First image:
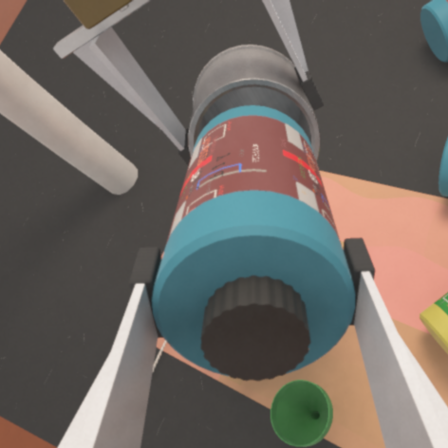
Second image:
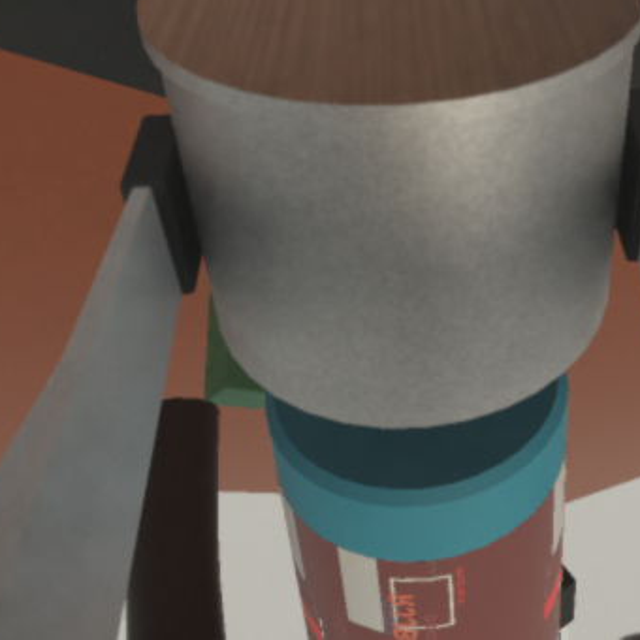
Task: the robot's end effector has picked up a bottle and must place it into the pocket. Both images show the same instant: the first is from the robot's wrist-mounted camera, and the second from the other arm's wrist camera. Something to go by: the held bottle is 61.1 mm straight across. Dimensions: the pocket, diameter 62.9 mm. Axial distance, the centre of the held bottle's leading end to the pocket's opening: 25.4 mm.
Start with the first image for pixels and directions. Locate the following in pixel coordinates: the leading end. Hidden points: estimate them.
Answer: [254, 165]

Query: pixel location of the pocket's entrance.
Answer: [255, 146]

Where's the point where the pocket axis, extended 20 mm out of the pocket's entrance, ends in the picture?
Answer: [256, 162]

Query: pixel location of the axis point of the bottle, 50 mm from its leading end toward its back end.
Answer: [254, 214]

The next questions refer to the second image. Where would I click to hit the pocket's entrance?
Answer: [415, 270]

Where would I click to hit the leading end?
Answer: [417, 371]

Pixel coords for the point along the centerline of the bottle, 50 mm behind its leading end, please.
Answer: [429, 534]

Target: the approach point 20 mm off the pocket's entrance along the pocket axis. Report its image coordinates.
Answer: [419, 345]

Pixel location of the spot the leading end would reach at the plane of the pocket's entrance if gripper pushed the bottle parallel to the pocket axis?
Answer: [411, 277]

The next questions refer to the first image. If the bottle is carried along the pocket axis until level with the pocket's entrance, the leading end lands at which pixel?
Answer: [252, 143]

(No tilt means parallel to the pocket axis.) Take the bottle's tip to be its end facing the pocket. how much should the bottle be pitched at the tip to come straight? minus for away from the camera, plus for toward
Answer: +4°

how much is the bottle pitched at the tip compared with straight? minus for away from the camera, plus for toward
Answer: -4°

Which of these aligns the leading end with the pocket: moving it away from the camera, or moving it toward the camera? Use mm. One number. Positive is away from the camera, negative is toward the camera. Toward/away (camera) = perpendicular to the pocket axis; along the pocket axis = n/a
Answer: 1.4

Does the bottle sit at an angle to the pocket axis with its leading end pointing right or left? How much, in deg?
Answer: Right, 1°

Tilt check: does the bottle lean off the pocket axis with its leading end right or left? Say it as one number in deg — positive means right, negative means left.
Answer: 1

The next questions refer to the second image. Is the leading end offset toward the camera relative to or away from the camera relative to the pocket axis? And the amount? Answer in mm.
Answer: Toward, 1.9 mm

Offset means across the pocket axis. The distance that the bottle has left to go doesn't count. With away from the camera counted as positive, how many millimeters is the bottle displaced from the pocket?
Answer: -1.9 mm
